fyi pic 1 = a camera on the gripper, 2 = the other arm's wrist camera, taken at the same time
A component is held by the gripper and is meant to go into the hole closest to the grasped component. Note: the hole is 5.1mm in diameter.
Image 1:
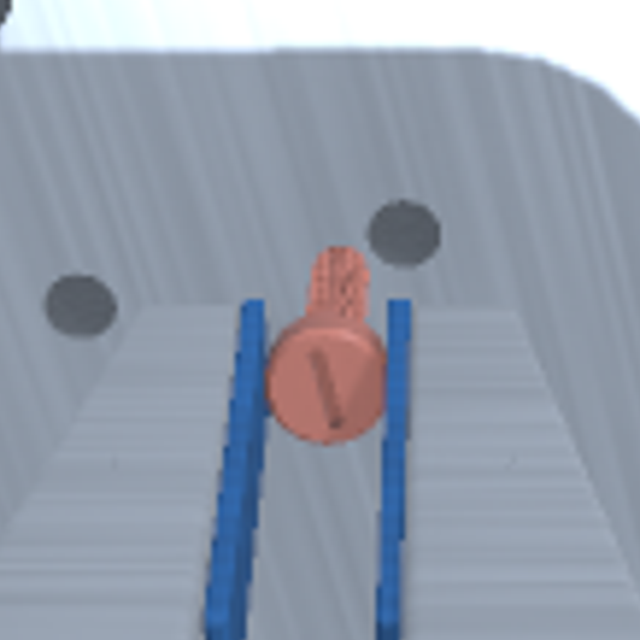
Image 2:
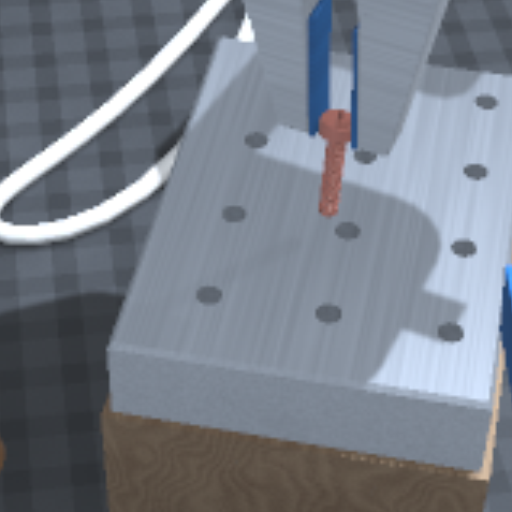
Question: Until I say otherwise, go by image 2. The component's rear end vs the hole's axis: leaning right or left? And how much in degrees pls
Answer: right, 2.7°
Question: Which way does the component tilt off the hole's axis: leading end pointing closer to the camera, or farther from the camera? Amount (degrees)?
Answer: closer, 7.1°
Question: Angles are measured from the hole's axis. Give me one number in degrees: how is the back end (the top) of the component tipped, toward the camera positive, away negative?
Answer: -7.1°
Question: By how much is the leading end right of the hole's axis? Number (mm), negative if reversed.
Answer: -4.3
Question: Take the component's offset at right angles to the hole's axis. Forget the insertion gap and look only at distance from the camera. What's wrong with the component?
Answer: Too far from the camera.
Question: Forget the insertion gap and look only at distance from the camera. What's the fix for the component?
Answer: Move it toward the camera.
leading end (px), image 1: (340,272)
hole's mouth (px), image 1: (404,234)
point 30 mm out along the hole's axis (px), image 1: (396,451)
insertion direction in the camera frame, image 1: [0.02, -0.47, 0.88]
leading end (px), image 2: (327,211)
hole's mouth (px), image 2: (347,230)
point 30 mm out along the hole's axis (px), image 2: (356,116)
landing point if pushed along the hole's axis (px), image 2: (326,226)
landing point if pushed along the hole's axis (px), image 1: (343,245)
